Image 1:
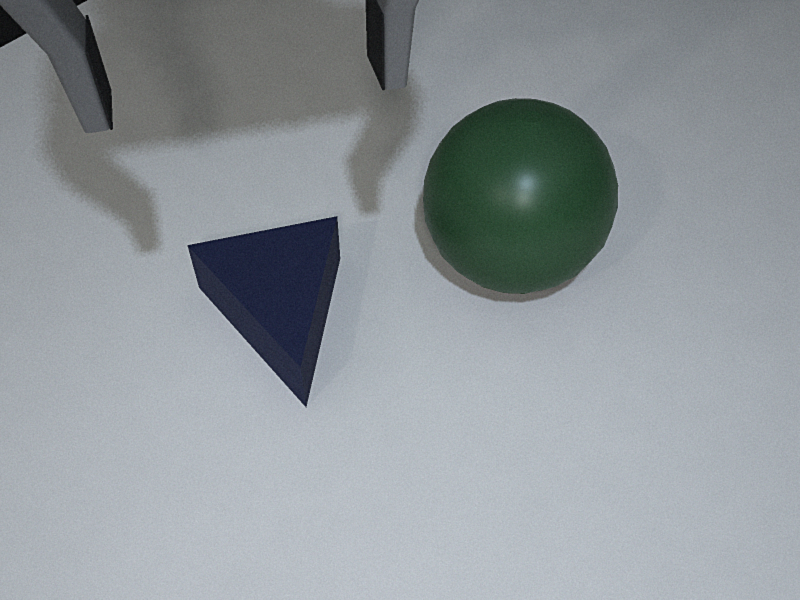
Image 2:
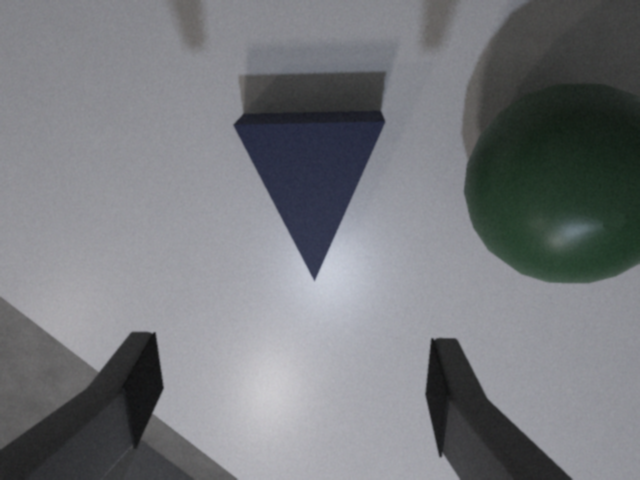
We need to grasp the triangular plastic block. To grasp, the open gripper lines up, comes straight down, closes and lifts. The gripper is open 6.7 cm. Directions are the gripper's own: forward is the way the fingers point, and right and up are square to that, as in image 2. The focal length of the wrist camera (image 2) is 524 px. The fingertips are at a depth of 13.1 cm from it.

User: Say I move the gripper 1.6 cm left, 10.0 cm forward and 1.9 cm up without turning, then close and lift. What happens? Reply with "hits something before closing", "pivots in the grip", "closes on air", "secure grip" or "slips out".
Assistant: hits something before closing
